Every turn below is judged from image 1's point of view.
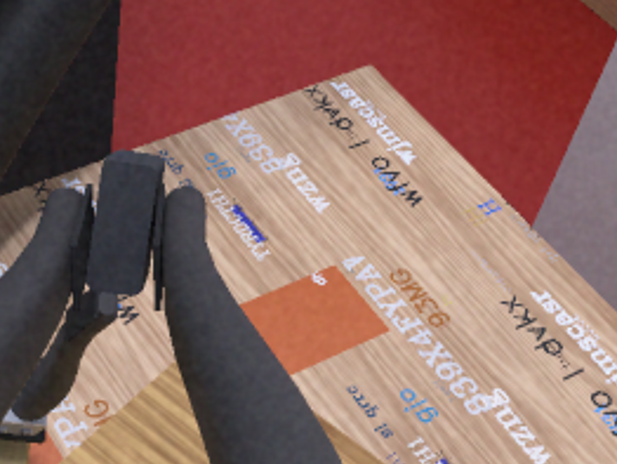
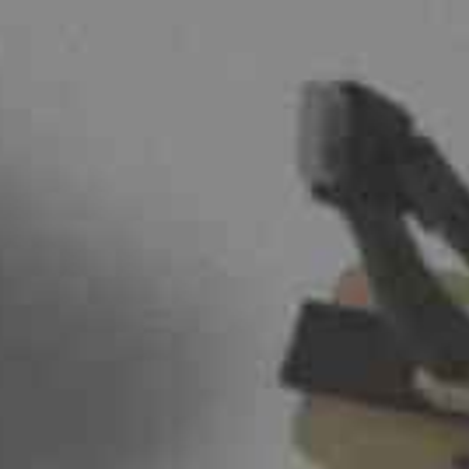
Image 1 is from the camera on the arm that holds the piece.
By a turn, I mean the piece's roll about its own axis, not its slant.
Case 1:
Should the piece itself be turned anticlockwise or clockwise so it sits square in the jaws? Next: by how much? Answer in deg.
9 degrees anticlockwise
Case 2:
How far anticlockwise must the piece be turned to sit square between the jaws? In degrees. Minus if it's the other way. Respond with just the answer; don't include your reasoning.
9
